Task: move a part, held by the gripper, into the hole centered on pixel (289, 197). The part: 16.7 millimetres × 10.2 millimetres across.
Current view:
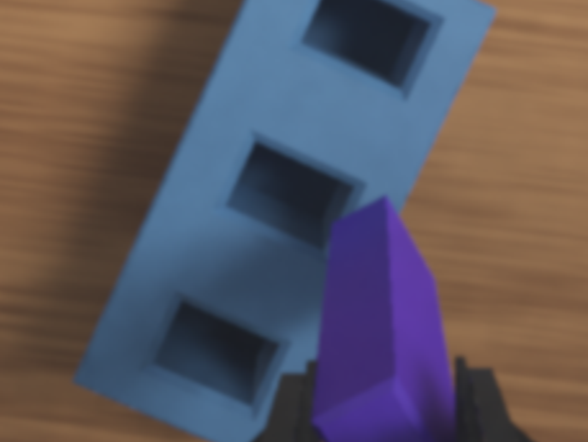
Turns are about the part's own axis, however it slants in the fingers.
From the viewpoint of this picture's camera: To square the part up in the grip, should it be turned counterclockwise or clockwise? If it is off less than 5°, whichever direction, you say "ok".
clockwise
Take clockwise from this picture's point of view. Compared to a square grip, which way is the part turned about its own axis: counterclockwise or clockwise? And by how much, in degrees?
counterclockwise, 27°
